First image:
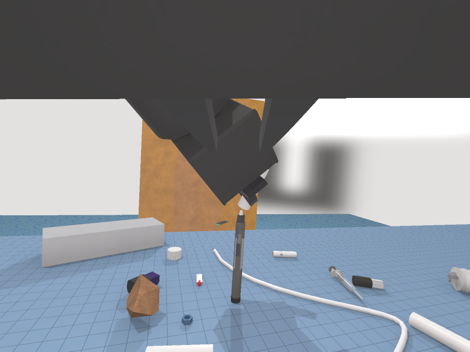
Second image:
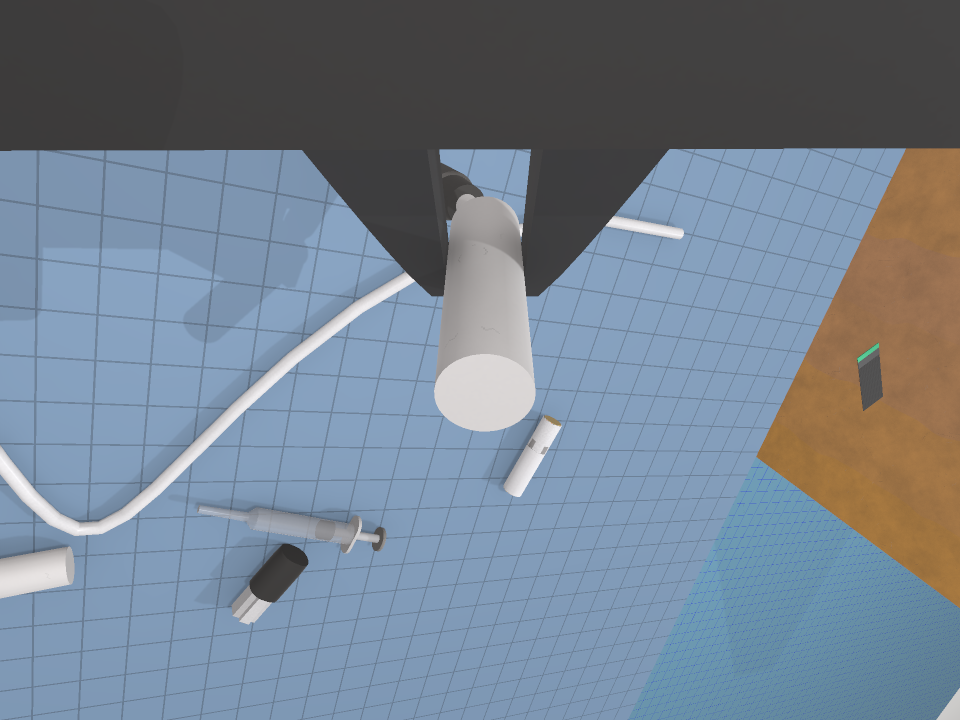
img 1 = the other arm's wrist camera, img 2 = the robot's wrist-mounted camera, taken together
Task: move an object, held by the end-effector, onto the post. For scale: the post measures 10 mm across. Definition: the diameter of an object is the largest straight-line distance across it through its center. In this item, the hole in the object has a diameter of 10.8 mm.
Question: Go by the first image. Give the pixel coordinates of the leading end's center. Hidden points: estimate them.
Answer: x=243, y=206

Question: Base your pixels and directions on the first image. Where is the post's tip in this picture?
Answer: x=241, y=210

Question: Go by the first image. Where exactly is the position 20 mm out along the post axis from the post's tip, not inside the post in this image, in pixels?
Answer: x=242, y=193

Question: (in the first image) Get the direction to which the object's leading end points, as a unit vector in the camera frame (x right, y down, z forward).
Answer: [-0.41, 0.87, 0.28]

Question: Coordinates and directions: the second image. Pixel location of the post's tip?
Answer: x=476, y=211

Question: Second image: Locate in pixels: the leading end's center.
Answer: x=484, y=228

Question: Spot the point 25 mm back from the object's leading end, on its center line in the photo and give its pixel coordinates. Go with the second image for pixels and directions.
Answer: x=484, y=289

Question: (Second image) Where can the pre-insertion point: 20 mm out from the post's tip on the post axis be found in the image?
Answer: x=517, y=236

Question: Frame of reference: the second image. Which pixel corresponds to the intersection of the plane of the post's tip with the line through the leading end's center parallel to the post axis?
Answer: x=477, y=223

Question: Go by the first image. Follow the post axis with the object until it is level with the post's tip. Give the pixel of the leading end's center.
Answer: x=243, y=210

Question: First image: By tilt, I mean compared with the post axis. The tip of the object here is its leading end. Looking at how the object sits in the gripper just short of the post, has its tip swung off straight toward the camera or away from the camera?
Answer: Its tip has swung 14° away from the camera.

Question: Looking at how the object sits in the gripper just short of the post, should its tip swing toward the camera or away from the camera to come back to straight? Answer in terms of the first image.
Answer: Its tip should swing 14° toward the camera.

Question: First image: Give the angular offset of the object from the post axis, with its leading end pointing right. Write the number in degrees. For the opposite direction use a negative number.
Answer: -21

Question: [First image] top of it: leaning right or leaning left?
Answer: right

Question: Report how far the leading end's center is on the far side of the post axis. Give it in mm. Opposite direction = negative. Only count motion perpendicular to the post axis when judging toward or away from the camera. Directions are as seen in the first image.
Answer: 1.8
